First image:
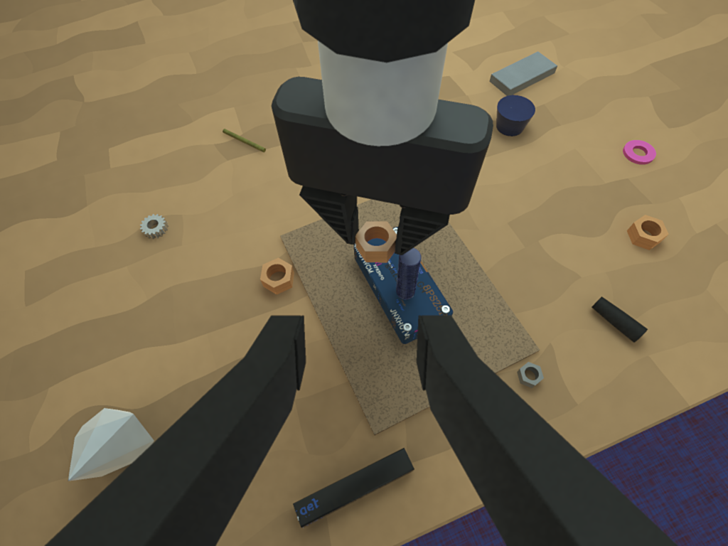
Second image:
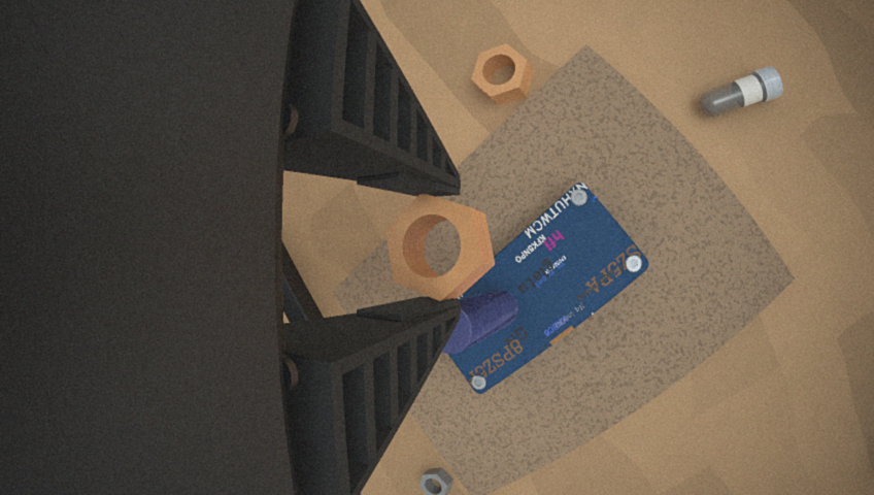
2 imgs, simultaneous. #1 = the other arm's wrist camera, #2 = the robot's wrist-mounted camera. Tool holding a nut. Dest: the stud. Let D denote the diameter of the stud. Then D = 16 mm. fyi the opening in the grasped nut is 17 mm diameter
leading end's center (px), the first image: (376, 247)
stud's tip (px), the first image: (410, 256)
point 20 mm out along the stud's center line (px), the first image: (412, 240)
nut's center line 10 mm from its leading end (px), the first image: (376, 239)
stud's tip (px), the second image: (447, 329)
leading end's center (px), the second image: (449, 248)
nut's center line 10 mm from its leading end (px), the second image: (436, 246)
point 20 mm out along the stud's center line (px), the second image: (415, 341)
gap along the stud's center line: 1.1 mm
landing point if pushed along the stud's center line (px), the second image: (450, 248)
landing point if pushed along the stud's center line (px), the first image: (376, 248)

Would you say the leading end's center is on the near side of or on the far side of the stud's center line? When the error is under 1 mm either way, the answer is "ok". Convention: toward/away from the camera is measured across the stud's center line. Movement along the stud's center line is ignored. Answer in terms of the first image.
far side

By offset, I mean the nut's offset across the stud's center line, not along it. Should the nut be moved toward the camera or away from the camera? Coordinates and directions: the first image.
toward the camera

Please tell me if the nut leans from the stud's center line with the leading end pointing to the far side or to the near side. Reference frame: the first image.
near side

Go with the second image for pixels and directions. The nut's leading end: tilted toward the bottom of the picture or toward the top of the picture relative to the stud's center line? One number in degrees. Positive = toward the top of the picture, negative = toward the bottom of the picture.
-1

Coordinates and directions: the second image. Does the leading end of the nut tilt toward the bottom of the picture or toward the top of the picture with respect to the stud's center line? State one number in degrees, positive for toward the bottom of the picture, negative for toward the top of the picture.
1
